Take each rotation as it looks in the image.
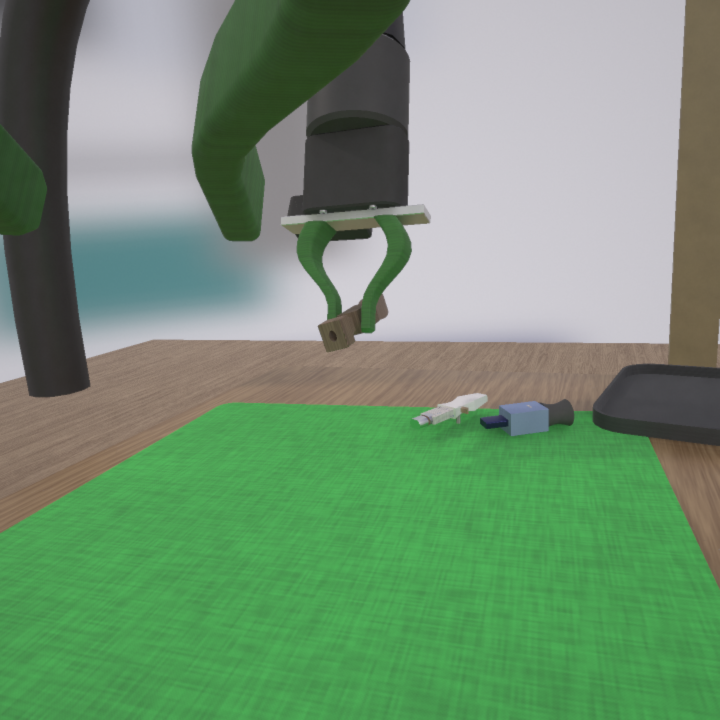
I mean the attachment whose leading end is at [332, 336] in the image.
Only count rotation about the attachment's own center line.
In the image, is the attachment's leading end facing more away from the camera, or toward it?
toward

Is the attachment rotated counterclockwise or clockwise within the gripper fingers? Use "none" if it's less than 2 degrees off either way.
counterclockwise

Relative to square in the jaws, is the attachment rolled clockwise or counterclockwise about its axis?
counterclockwise
